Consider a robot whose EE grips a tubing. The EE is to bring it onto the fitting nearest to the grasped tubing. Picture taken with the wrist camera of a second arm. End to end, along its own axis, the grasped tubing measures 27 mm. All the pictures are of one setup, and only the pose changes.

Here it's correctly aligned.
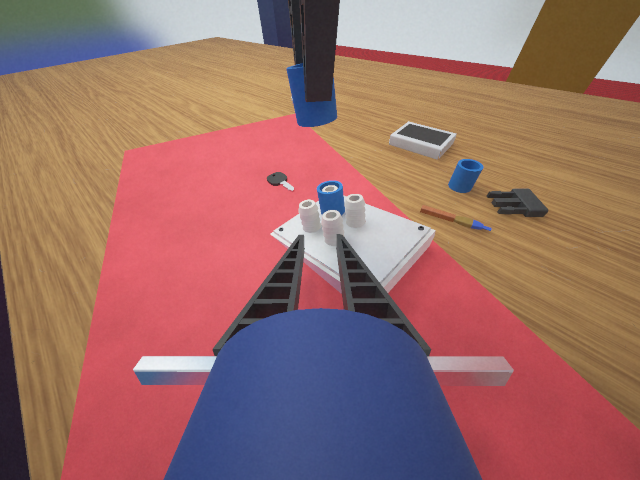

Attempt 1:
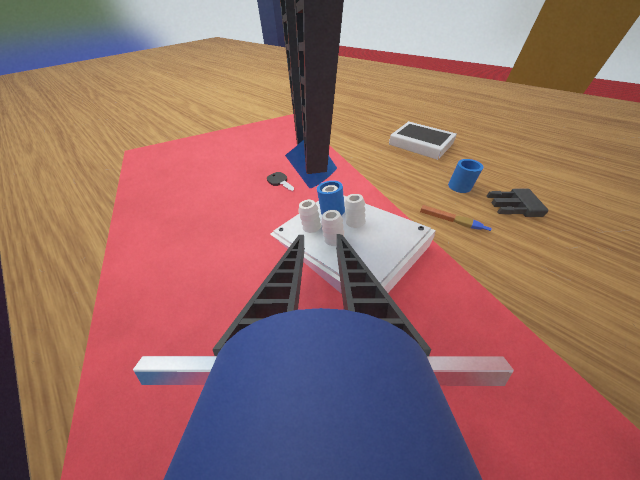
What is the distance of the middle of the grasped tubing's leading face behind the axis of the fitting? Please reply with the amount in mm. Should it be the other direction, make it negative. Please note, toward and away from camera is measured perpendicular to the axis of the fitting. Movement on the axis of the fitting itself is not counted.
0
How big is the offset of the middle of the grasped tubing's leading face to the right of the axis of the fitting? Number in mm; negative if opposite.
-2
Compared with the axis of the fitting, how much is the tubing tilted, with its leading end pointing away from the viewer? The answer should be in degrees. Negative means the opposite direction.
-17
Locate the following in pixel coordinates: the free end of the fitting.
[331, 215]
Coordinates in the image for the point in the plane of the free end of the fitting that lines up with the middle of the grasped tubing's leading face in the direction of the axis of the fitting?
[328, 215]
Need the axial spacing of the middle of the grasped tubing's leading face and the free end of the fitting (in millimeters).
32 mm
